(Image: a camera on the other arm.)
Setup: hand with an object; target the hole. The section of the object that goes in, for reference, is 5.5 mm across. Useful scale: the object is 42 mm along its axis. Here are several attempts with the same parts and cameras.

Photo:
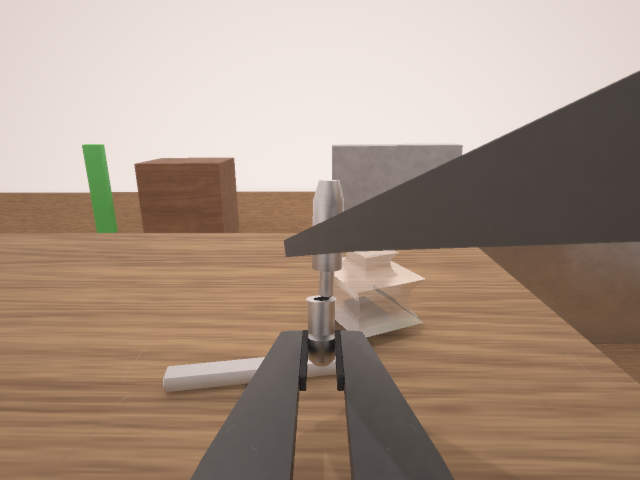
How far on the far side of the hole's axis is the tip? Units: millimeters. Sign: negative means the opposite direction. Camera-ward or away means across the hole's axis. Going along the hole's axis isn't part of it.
+2
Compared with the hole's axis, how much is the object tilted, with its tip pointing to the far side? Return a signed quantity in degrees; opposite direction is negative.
+7

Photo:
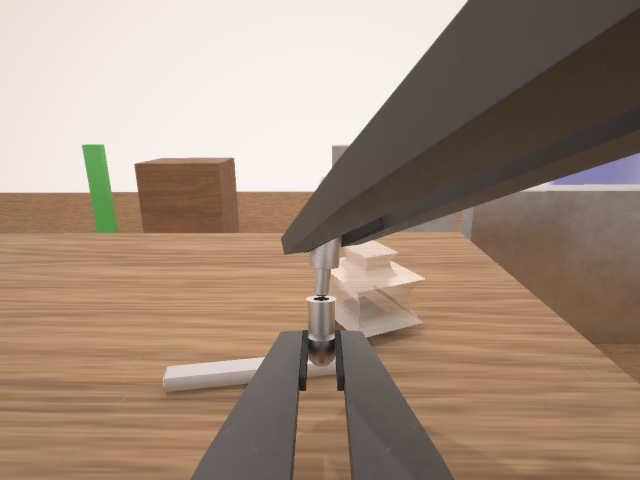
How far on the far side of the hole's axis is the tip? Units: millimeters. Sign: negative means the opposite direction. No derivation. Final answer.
0
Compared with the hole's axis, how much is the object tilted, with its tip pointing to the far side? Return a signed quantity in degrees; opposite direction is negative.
+3
